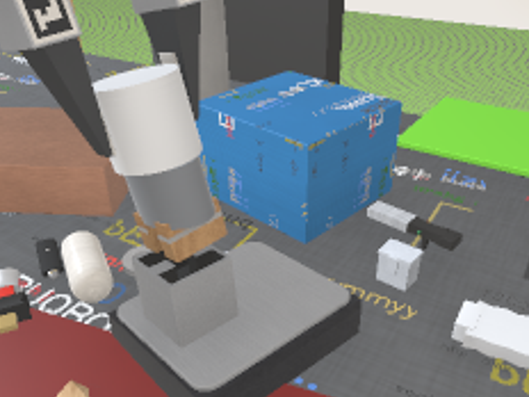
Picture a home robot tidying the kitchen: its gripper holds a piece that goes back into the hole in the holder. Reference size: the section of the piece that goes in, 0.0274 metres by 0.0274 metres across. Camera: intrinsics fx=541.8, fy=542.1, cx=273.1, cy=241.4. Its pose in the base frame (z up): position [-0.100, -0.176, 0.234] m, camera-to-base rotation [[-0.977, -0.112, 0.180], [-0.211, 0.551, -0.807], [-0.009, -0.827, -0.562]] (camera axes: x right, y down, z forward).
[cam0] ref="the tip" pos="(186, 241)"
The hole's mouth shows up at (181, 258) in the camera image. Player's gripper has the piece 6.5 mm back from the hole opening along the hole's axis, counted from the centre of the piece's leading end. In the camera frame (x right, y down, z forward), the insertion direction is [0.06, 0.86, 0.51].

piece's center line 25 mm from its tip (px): (169, 191)
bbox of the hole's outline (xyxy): [137, 237, 225, 281]
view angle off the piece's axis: 65°
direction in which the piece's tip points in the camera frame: [0.22, 0.86, 0.46]
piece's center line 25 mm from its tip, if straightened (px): (178, 191)
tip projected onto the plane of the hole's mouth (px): (188, 254)

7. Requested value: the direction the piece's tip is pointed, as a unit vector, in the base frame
[-0.22, 0.06, -0.97]

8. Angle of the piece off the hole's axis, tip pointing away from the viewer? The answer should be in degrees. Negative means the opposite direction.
-5

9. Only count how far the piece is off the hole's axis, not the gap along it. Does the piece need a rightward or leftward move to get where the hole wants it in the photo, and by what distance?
Leftward, 3.6 mm

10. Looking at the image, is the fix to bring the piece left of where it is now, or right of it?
The fix is to bring it left.

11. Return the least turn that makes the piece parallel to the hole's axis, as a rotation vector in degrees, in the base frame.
[-1, -9, 0]

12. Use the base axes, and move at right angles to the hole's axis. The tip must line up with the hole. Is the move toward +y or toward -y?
+y

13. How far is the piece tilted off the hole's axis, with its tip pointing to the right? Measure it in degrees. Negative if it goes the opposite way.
8
